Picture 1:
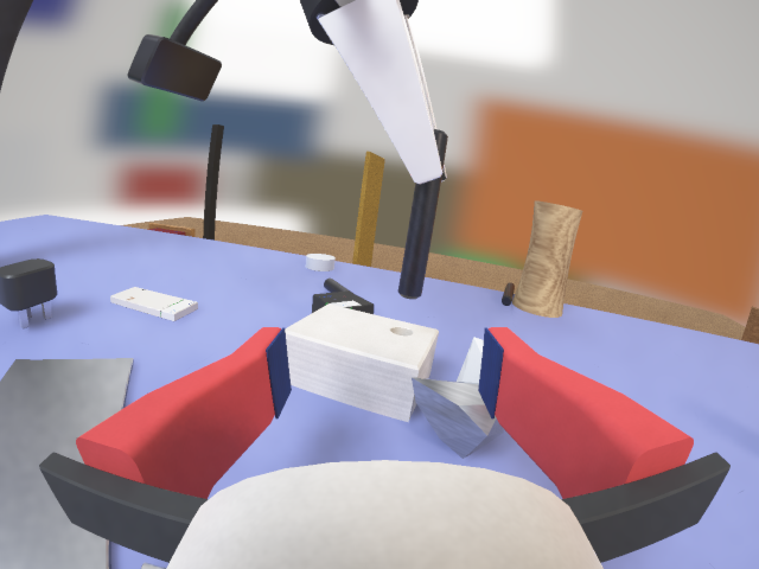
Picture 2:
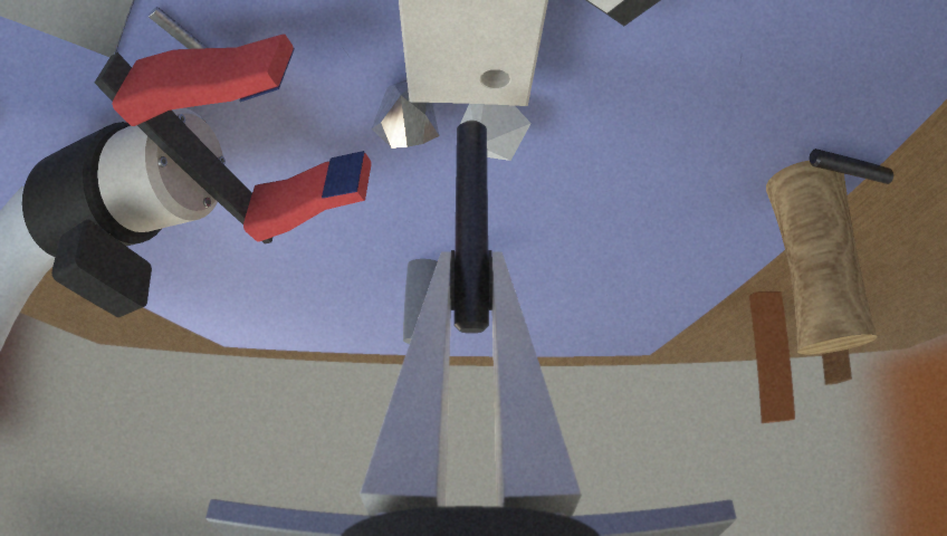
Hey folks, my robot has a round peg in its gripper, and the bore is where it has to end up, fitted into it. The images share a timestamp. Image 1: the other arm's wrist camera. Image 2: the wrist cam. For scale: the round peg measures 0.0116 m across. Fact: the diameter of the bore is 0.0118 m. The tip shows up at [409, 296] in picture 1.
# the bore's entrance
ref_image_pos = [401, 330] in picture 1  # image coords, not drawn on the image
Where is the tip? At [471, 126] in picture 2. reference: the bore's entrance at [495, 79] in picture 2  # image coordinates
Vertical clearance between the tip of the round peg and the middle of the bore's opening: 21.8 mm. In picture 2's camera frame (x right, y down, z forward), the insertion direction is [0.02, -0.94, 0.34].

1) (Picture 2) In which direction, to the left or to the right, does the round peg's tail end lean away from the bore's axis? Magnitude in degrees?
1° right
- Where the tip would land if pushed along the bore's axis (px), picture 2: [473, 83]
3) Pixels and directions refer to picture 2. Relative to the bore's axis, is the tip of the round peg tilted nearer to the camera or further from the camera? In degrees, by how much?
1° nearer
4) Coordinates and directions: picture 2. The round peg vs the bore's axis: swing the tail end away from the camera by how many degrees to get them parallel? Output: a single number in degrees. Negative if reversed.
-1
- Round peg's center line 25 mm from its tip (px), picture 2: [471, 182]
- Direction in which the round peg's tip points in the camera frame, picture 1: [-0.15, 0.96, 0.25]
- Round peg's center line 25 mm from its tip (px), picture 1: [417, 245]
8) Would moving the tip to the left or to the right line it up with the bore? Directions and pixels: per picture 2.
Right
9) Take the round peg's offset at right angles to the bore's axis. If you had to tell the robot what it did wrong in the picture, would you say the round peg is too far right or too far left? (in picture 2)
I'd say it's too far left.
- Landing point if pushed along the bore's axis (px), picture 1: [402, 338]
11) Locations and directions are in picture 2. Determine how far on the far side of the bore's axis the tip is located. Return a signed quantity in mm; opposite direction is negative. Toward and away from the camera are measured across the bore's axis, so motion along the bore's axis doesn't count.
2.5
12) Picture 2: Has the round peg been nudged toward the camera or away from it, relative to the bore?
Away from it
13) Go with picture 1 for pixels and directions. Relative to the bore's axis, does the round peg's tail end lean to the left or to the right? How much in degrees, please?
1° right
